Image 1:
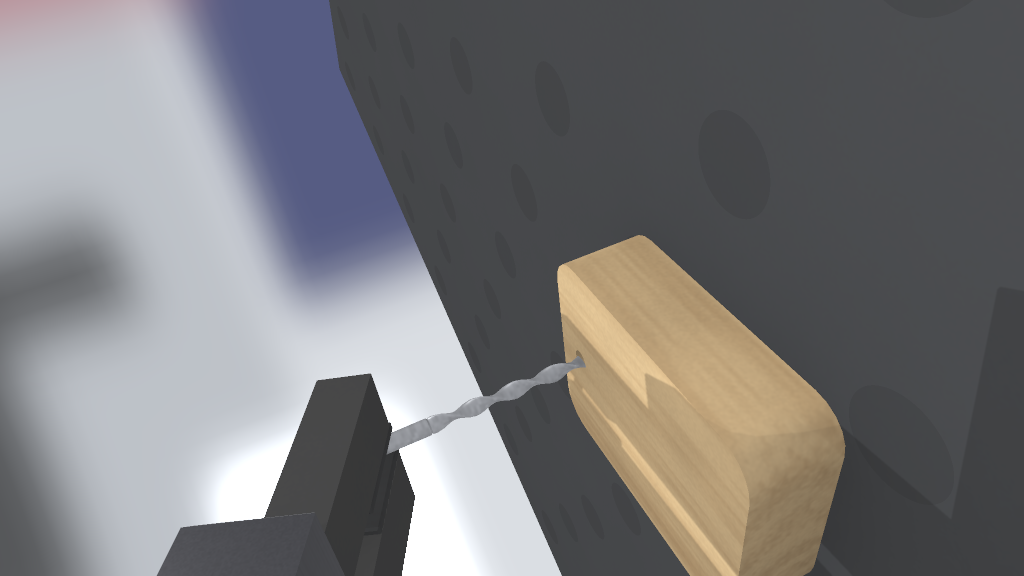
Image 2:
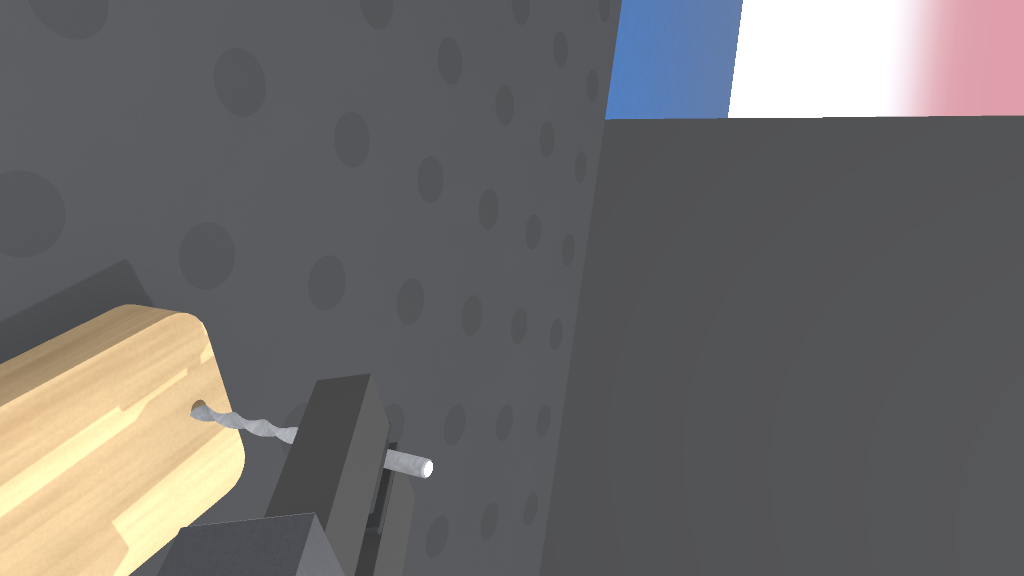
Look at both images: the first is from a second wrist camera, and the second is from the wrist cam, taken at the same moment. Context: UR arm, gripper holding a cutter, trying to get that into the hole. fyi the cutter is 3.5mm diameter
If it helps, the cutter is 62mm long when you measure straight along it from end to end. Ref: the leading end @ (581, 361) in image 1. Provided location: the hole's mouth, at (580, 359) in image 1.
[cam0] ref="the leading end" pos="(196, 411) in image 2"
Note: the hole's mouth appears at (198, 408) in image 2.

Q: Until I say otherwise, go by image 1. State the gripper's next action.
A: Shift the cutter 0.6 mm toward the top of the picture and 0.6 mm to the far side. Then slide it straight in.
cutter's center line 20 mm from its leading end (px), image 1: (494, 398)
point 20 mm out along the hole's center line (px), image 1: (493, 395)
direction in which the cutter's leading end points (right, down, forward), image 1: [0.90, -0.35, 0.25]
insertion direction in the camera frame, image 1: [0.90, -0.35, 0.25]
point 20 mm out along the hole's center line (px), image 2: (264, 424)
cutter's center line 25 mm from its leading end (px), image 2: (279, 432)
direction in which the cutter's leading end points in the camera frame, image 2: [-0.89, -0.10, 0.45]
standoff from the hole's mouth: 0.1 mm
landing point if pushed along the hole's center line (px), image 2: (195, 411)
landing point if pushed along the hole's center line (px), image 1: (582, 361)
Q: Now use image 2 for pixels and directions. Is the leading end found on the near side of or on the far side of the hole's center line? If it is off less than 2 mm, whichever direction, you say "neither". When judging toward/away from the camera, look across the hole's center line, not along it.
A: neither
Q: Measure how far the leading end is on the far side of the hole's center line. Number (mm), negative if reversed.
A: -0.6
